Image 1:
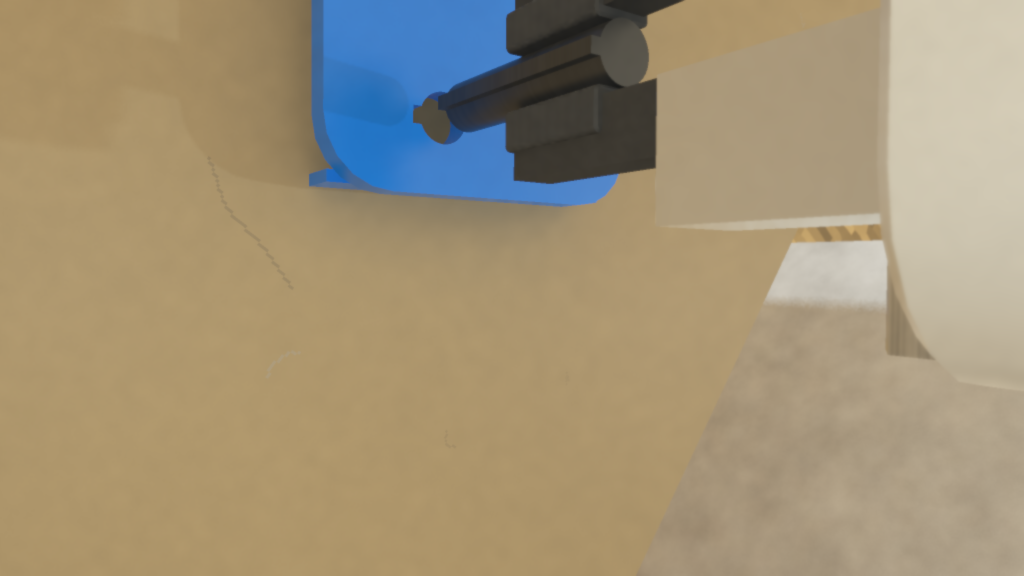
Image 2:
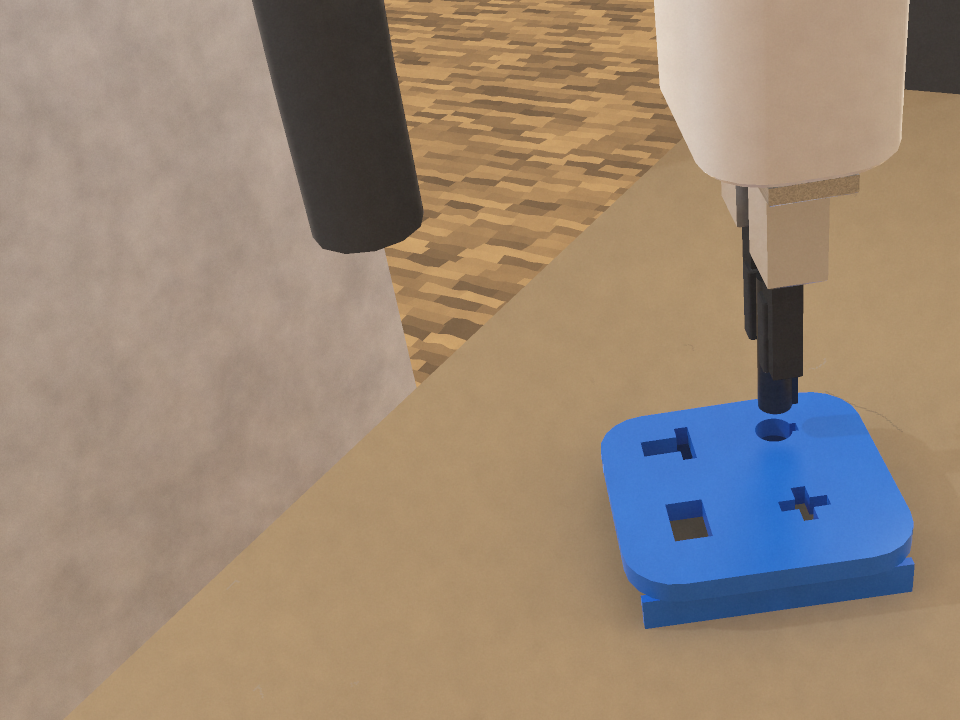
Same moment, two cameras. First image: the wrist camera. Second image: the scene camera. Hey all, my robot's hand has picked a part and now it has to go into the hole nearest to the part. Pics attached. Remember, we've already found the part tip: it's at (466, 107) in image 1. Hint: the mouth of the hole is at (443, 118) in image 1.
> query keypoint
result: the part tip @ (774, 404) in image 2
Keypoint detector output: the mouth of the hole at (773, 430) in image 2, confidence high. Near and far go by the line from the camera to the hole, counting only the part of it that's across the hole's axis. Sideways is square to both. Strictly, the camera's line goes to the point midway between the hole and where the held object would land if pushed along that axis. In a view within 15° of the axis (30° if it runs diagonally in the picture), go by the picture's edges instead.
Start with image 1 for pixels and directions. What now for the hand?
It's lined up and straight, so push it straight in.
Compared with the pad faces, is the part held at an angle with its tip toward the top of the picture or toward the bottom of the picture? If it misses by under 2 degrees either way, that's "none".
none
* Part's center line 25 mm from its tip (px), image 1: (531, 85)
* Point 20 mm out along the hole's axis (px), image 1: (488, 102)
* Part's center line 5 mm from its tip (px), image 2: (774, 392)
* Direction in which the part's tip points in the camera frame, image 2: [0.15, 0.82, 0.56]
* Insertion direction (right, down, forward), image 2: [0.15, 0.81, 0.56]
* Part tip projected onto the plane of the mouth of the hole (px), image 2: (775, 430)
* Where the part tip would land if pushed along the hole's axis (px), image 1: (442, 116)
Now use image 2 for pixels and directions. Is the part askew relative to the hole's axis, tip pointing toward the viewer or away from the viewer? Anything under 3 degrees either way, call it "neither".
neither
